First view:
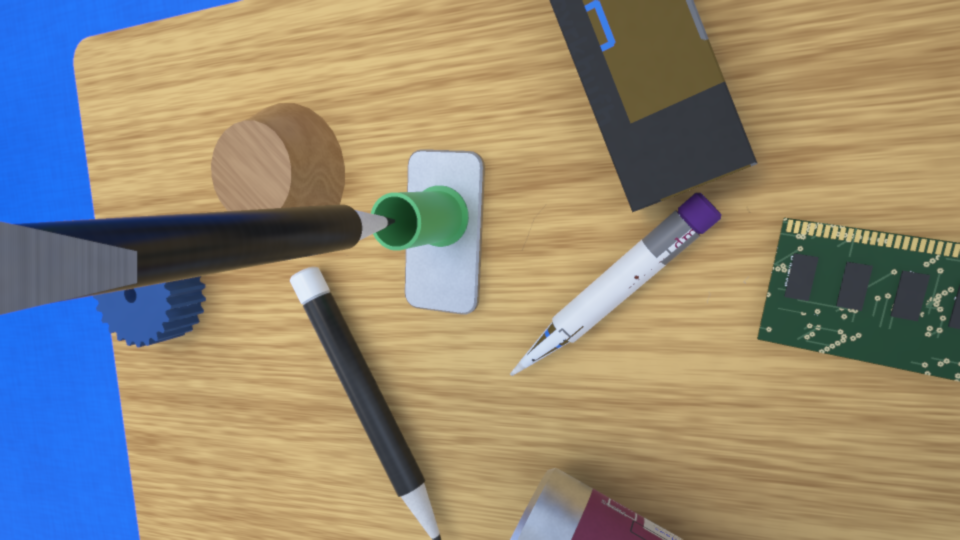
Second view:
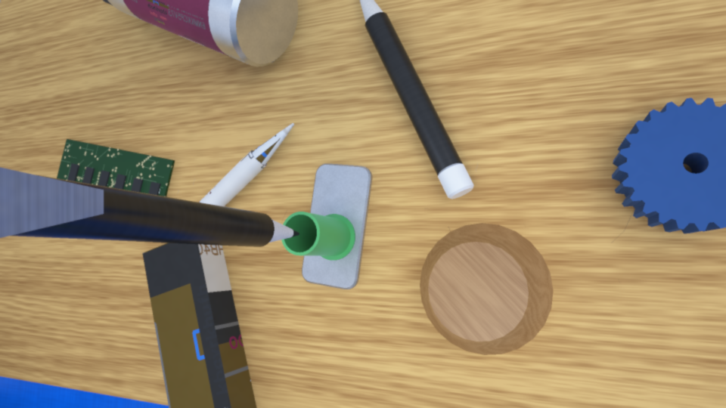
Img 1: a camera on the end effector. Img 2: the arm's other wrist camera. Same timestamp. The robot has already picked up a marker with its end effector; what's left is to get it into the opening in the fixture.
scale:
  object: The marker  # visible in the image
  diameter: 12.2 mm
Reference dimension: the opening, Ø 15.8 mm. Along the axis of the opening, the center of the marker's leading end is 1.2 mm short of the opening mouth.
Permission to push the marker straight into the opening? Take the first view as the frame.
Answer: Yes. It's lined up and straight, so push it straight in.
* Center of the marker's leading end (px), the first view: (393, 221)
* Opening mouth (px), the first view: (395, 221)
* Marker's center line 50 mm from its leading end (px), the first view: (287, 233)
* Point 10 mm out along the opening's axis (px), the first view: (378, 223)
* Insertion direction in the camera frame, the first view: [0.36, -0.13, 0.92]
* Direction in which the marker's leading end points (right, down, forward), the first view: [0.36, -0.13, 0.93]
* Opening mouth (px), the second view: (299, 233)
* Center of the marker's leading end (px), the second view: (298, 233)
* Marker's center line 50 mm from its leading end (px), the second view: (217, 225)
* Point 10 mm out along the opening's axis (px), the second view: (287, 232)
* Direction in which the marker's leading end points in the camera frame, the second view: [0.36, 0.12, 0.93]
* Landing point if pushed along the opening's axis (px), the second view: (299, 234)
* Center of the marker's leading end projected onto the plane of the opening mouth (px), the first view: (395, 220)
